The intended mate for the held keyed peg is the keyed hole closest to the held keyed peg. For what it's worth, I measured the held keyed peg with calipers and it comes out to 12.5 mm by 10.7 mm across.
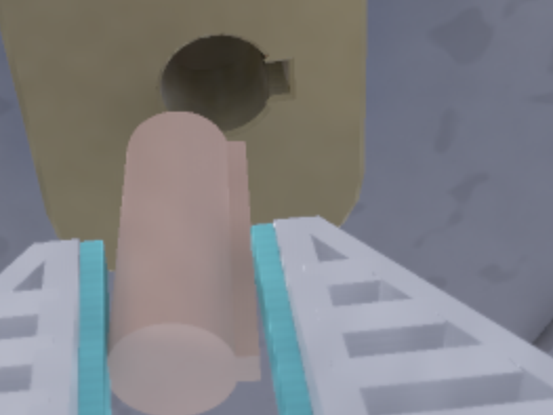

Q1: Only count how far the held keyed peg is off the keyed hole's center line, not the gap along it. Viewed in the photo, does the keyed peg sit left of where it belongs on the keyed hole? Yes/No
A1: Yes
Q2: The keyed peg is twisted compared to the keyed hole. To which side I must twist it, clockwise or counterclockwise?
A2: Counterclockwise
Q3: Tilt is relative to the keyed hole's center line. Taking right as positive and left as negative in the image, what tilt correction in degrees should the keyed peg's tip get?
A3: -4°
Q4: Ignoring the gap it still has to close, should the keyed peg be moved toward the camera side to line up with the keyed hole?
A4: Yes
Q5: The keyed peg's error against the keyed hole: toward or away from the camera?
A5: Away
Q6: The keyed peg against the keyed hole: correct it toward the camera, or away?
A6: toward the camera
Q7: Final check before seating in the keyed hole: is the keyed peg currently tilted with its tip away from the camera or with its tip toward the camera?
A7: It is tilted with its tip 3° away from the camera.
